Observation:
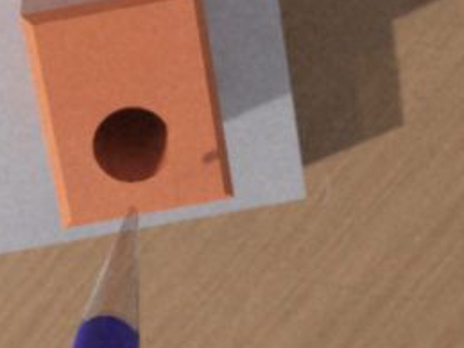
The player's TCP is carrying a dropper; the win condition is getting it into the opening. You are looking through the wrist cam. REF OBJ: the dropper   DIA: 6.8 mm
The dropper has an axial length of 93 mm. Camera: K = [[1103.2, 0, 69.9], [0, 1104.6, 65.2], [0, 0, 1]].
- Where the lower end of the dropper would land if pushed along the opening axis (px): (129, 193)
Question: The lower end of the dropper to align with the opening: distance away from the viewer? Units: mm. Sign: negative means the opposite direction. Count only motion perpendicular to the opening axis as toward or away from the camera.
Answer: -6.9
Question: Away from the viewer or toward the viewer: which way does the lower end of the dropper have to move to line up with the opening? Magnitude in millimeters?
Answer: Toward, 6.9 mm
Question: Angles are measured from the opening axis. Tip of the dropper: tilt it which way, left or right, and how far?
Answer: 9.8° to the left
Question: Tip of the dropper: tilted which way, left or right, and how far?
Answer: 9.8° to the right
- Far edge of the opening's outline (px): (139, 181)
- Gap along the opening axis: 6.3 mm
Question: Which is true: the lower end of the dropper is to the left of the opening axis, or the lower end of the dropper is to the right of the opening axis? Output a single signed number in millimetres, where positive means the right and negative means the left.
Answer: -1.7
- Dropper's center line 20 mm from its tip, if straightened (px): (145, 277)
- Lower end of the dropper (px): (132, 211)
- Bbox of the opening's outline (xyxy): [92, 106, 172, 182]
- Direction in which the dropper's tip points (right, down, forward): [0.14, -0.32, 0.94]
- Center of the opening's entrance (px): (132, 145)
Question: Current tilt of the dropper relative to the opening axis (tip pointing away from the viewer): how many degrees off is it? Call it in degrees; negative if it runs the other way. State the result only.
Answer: -2.4
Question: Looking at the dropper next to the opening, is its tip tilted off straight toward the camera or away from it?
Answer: Its tip is tilted off toward the camera.
